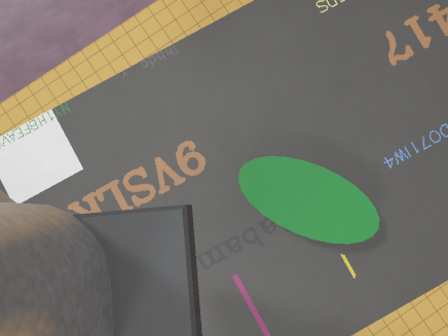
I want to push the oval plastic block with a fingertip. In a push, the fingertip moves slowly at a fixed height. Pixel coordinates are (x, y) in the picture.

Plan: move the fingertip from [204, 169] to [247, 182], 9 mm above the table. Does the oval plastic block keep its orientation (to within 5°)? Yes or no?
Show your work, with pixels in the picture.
In the picture, it goes mostly right.
The center of mass is at [306, 200].
The push's line passes through the center of mass.
Pushing right, through the center of mass, slides it with almost no turn.
Answer: Yes
